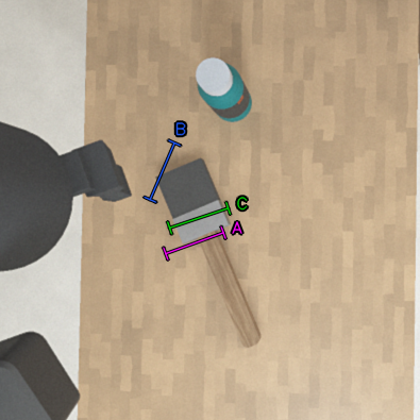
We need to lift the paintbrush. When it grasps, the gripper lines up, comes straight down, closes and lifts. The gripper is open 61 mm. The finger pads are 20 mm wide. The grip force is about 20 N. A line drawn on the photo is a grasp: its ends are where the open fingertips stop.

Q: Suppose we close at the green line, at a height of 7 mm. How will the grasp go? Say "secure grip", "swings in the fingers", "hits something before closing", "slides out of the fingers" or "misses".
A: secure grip
